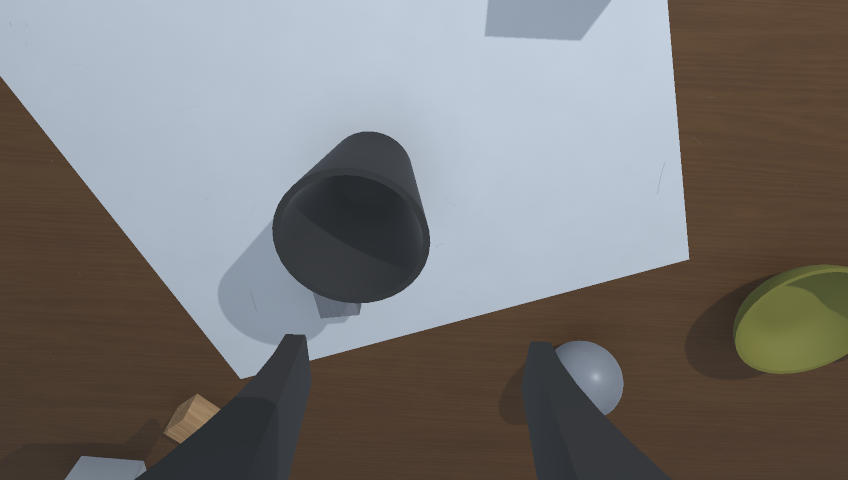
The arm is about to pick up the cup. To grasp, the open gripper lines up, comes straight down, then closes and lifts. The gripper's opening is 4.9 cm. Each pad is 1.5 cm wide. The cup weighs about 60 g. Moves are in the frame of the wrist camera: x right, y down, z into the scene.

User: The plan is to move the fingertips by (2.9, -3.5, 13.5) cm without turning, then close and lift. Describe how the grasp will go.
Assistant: A finger hits the cup on the way in.

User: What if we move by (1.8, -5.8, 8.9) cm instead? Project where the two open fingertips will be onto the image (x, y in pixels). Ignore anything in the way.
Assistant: (403, 164) and (520, 168)

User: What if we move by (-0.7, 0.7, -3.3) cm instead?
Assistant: (209, 459) and (526, 468)

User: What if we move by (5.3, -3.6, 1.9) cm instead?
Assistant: (523, 206) and (706, 212)

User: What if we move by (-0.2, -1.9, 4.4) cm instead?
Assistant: (338, 265) and (490, 269)
